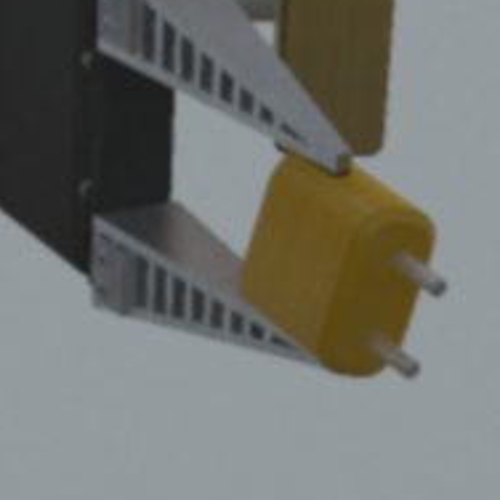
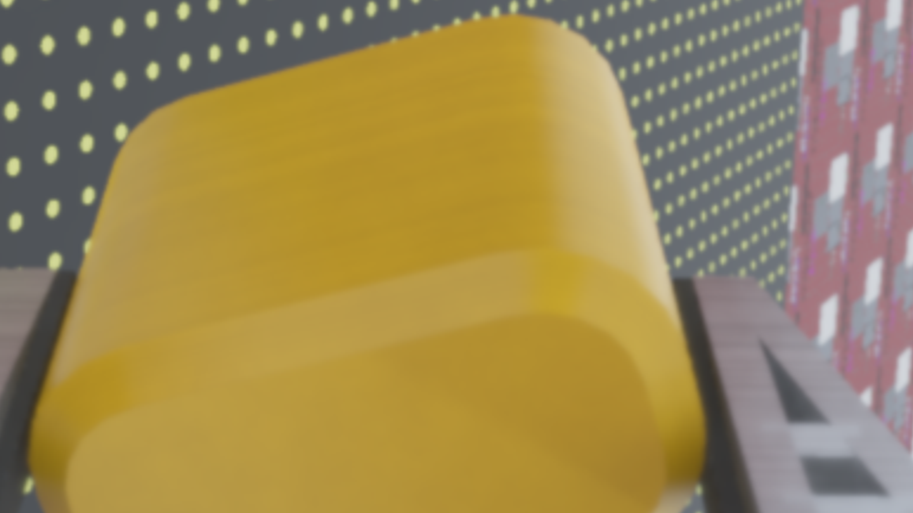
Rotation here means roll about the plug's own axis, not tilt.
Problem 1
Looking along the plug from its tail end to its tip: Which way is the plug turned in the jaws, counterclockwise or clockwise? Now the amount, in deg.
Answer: 16° counterclockwise

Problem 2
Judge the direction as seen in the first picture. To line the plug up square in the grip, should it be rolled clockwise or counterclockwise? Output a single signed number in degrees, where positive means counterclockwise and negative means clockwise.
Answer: 16
